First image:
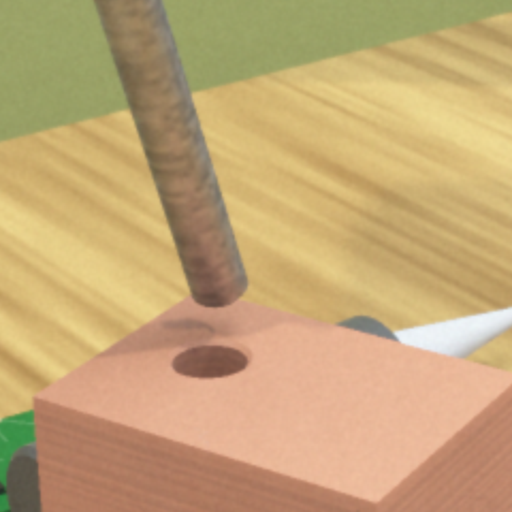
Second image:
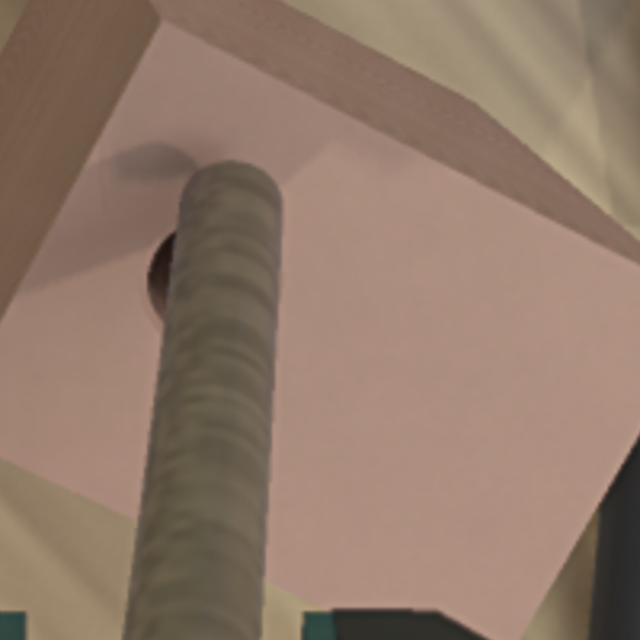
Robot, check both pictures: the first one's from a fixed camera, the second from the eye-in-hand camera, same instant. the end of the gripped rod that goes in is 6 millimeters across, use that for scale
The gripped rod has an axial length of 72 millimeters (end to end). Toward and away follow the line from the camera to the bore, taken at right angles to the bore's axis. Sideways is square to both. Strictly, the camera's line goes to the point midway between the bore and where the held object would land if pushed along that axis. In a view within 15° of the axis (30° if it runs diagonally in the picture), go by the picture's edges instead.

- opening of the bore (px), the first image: x=209, y=358
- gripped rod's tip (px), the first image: x=221, y=292
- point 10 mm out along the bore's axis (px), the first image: x=206, y=267
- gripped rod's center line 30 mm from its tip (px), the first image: x=144, y=52
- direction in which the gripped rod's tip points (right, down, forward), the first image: [0.18, 0.75, 0.64]
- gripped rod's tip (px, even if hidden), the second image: x=232, y=200
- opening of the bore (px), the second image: x=211, y=282
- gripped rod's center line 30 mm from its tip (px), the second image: x=202, y=521
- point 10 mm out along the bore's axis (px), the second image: x=234, y=332
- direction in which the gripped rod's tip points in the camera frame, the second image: [0.07, -0.46, 0.89]
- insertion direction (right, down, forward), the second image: [-0.11, -0.21, 0.97]
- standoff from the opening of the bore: 4.4 mm
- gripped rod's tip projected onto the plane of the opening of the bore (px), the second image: x=222, y=182
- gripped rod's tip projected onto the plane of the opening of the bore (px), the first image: x=222, y=330
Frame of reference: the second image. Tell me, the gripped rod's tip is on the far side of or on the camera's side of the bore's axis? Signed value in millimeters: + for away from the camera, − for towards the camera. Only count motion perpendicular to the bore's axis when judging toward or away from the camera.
-5.2
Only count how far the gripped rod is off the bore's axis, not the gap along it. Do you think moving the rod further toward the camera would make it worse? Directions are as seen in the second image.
Yes
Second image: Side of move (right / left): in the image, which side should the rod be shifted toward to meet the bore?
Left
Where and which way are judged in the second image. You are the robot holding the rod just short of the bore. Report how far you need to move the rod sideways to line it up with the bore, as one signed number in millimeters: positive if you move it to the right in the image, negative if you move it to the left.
-3.3 mm
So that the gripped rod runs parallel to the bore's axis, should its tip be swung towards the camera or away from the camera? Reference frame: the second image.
away
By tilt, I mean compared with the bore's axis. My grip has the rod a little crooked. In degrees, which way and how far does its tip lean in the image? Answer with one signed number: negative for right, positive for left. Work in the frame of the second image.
-16°
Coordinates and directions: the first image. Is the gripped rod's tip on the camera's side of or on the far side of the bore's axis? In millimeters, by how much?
far side, 6.0 mm
